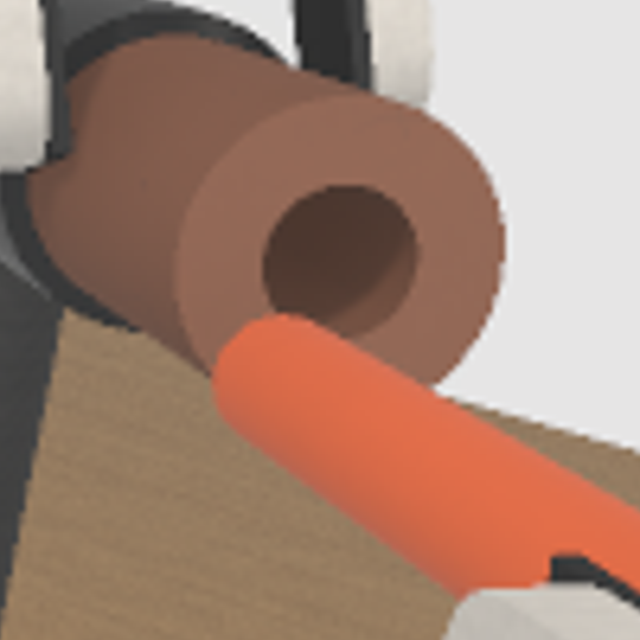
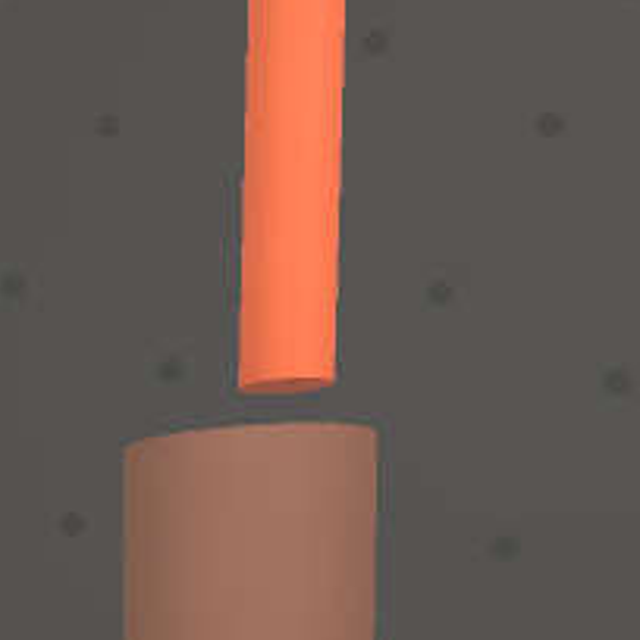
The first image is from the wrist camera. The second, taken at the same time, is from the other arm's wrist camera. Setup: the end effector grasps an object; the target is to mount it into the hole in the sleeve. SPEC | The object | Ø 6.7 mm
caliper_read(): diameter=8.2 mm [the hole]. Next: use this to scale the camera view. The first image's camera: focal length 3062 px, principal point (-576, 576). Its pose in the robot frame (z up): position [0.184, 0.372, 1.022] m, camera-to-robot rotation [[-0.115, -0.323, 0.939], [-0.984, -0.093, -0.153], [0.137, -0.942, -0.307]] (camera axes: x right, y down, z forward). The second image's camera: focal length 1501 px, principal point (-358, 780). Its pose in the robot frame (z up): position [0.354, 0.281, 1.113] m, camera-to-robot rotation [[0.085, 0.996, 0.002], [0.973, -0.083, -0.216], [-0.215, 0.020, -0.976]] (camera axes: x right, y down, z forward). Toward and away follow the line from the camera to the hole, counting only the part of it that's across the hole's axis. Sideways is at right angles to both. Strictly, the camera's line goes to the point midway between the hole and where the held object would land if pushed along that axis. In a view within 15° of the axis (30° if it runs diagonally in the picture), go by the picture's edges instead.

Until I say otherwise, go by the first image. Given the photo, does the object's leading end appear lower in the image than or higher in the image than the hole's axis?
Lower

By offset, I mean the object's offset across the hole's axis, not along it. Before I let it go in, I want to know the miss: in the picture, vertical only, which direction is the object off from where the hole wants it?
Down

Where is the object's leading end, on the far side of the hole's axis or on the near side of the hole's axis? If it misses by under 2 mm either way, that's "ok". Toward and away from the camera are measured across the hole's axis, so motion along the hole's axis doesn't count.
ok

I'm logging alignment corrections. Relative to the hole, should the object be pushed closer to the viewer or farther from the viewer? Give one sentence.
It should be pushed farther from the viewer.
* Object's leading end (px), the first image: (278, 380)
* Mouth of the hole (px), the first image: (340, 262)
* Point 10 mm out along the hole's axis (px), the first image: (408, 296)
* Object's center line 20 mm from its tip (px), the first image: (413, 469)
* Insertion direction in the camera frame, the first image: [-0.04, -0.26, 0.96]
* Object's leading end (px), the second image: (285, 385)
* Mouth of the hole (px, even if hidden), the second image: (247, 442)
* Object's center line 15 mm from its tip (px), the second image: (291, 185)
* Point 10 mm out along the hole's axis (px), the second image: (248, 305)
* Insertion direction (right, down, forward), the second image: [0.02, 1.00, 0.07]
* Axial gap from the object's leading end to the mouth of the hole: 5 mm
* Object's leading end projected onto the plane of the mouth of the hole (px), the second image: (285, 451)
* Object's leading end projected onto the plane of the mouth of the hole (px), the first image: (248, 361)
